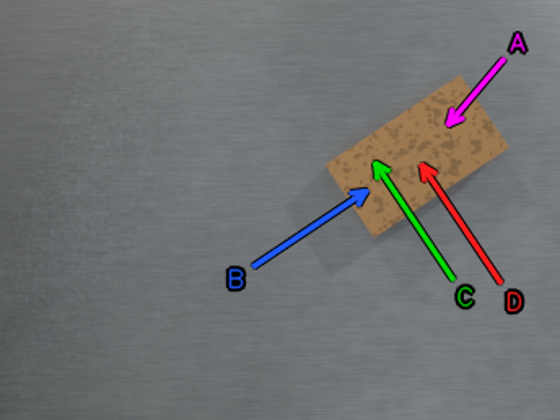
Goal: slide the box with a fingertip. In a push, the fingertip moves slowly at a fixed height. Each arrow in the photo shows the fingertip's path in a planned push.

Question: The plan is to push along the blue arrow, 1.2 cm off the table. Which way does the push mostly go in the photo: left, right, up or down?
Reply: right

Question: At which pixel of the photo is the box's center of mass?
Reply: [416, 156]

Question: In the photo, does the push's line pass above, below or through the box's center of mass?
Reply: Through it

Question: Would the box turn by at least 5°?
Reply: No.
